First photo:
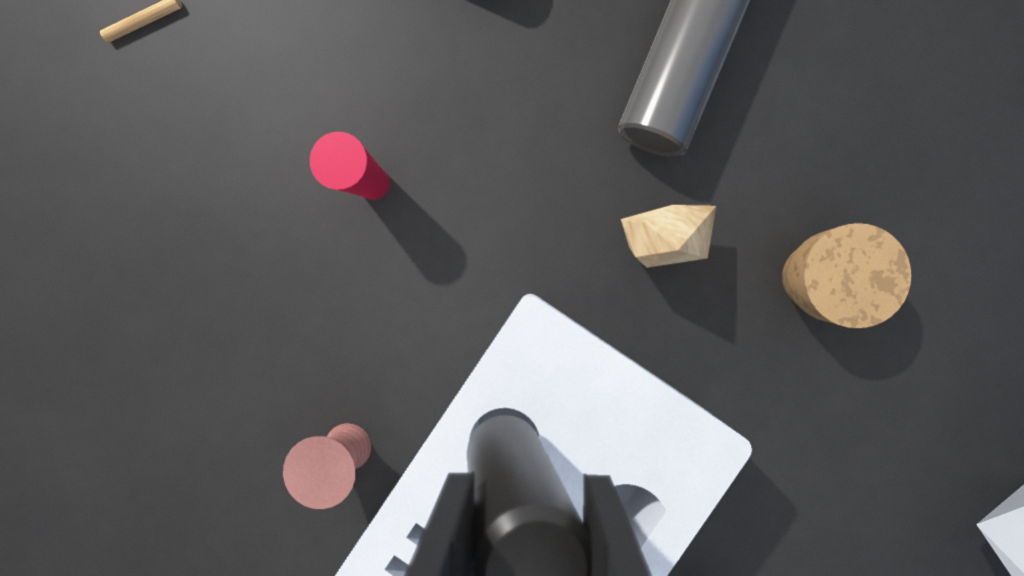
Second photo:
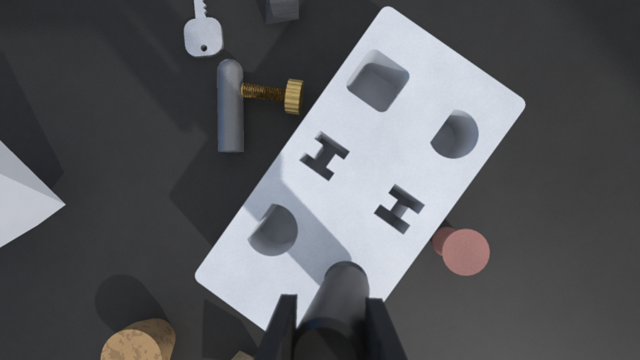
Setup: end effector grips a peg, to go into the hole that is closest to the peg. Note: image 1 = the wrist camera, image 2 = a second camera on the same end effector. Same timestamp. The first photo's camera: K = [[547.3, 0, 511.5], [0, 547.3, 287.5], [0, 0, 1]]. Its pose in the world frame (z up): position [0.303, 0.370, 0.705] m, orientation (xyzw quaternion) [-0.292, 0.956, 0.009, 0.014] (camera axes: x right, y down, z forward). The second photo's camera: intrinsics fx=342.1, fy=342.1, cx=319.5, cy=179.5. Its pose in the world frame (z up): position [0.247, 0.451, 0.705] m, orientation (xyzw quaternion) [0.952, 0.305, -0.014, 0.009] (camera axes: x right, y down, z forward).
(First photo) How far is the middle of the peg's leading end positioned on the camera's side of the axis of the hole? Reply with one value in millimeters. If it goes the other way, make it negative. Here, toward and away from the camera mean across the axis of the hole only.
0.0
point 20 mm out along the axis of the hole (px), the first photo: (501, 465)
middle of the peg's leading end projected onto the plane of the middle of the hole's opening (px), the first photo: (504, 443)
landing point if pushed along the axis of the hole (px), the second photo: (345, 283)
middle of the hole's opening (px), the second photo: (345, 283)
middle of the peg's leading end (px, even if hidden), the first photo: (503, 450)
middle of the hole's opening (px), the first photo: (504, 443)
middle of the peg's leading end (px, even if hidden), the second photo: (346, 287)
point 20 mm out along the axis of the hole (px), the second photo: (347, 298)
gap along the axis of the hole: 6.6 mm

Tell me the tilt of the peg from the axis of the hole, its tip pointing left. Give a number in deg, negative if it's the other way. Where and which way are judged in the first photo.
+8

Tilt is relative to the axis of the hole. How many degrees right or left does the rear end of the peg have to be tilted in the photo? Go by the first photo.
8° left.
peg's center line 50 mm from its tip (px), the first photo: (525, 531)
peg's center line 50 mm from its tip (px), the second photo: (331, 335)
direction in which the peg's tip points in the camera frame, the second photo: [0.17, 0.01, 0.99]

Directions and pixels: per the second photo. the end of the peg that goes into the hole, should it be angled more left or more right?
left

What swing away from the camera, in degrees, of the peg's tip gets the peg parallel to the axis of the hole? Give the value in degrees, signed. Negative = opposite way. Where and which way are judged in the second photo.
-2

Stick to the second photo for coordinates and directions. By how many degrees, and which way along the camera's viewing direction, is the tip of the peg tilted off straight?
2° away from the camera
